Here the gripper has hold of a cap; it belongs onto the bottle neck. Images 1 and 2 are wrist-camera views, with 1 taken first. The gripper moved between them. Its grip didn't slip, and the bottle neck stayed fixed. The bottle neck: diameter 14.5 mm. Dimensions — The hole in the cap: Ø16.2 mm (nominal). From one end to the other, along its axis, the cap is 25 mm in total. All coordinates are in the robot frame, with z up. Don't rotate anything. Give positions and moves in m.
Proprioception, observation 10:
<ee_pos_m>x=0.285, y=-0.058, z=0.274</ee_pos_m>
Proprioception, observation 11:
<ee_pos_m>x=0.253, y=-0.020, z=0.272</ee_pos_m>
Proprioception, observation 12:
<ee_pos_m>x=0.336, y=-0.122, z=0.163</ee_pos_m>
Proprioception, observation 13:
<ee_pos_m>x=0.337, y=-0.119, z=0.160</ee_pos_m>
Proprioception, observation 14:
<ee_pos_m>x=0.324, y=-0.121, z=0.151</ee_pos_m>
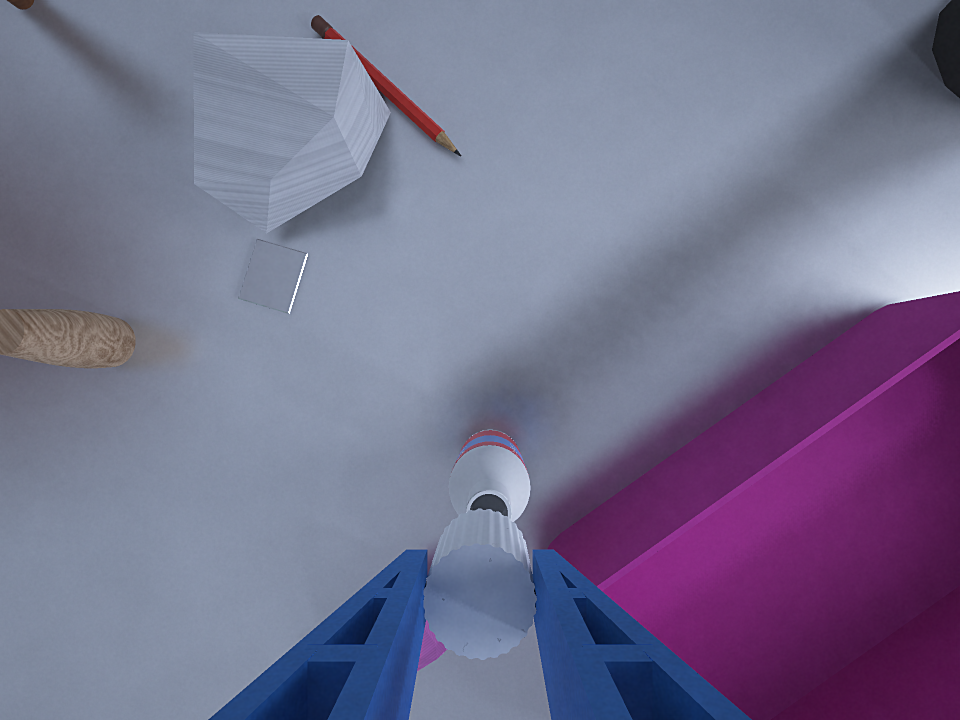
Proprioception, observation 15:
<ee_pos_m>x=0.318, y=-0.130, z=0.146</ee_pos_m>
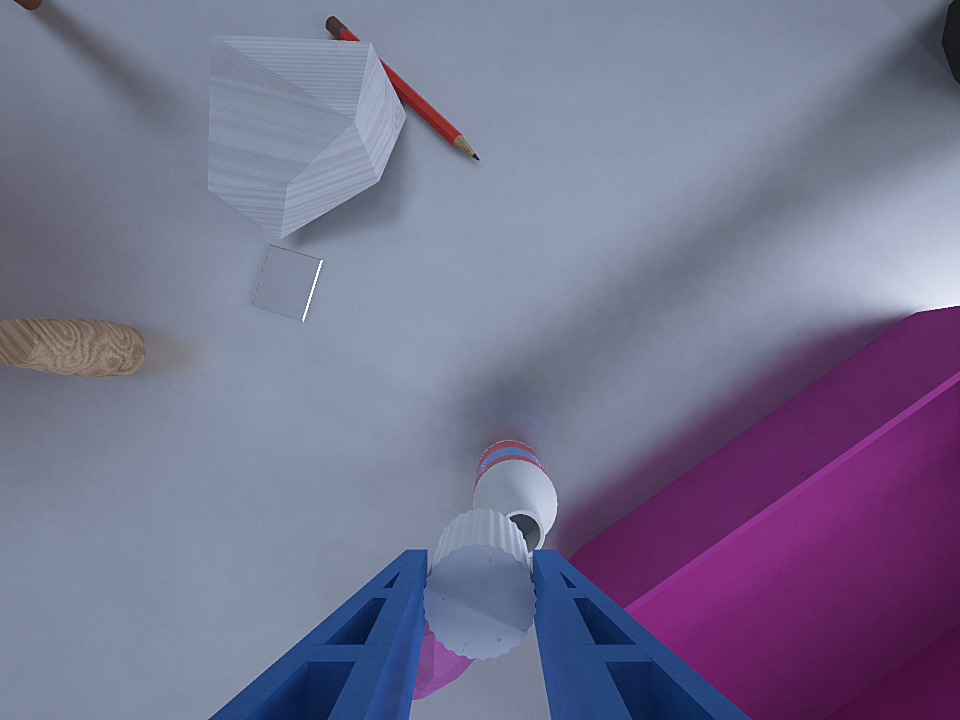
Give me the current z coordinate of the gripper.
0.146 m

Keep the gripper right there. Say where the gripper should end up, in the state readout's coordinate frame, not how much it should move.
x=0.318, y=-0.130, z=0.146
